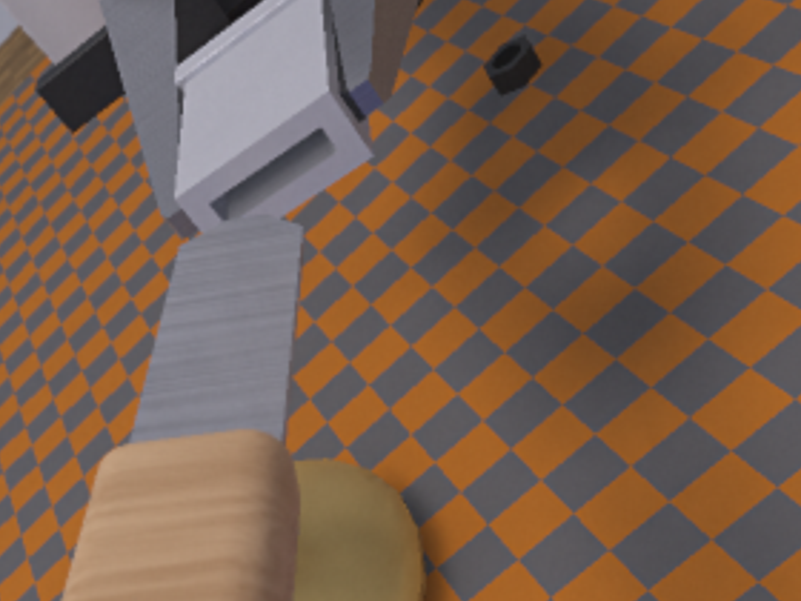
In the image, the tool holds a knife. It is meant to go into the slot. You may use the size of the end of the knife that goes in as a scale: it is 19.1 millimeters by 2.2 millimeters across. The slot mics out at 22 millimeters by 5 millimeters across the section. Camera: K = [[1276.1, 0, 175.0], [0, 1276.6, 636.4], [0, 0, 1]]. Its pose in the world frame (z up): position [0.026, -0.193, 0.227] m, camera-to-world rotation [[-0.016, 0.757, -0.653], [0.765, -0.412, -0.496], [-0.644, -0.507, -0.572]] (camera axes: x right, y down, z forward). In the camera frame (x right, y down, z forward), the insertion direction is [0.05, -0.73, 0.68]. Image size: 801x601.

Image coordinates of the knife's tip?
(245, 220)
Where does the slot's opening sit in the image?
(272, 178)
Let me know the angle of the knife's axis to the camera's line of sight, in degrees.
24
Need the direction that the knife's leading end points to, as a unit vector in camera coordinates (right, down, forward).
[0.12, -0.67, 0.73]
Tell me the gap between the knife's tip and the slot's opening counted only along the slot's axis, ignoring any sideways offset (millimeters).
10.8
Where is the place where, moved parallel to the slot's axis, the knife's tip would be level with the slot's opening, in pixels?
(246, 186)
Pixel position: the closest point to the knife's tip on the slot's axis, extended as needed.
(272, 212)
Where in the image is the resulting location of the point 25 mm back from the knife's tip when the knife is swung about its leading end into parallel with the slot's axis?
(244, 309)
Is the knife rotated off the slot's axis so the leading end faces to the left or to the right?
right
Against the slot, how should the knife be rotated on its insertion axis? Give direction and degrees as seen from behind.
Anticlockwise 25°
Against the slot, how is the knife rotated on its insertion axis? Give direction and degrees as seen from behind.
Clockwise 25°
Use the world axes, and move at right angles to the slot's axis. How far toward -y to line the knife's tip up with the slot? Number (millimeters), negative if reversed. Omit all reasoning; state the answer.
-4.2
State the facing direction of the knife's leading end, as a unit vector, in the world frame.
[-0.99, 0.00, -0.16]
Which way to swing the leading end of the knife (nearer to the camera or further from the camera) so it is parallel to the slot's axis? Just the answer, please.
nearer
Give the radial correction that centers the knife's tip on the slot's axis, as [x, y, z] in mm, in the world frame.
[0.1, 4.2, -1.5]
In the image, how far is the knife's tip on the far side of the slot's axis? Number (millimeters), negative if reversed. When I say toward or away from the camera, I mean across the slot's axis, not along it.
1.3
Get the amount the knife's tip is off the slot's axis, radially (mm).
4.4
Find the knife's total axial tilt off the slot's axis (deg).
6
